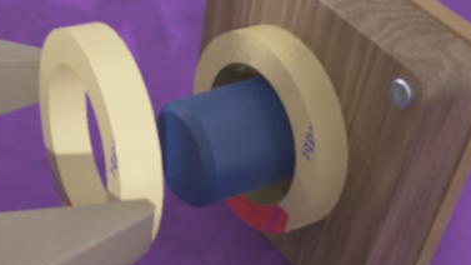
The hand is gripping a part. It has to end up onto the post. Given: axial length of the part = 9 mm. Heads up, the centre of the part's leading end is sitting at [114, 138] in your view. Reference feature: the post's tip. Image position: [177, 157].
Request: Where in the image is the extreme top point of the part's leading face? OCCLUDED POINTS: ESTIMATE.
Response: [90, 25]
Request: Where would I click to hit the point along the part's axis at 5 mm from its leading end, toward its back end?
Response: [93, 142]
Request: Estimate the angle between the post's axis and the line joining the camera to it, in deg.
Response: 62
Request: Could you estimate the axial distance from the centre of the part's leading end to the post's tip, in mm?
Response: 17.7
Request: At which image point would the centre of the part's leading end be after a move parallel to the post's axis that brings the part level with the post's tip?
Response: [183, 118]
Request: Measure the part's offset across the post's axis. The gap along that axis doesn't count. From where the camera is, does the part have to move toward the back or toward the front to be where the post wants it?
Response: back
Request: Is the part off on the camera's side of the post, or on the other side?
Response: the camera's side
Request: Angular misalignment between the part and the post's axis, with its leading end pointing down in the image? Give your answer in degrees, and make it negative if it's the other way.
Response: +5
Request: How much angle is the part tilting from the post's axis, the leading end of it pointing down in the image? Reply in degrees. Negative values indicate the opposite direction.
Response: +5
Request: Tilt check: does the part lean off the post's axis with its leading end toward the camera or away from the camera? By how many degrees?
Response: 5° toward
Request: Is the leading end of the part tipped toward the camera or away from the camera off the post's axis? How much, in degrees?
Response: 5° toward
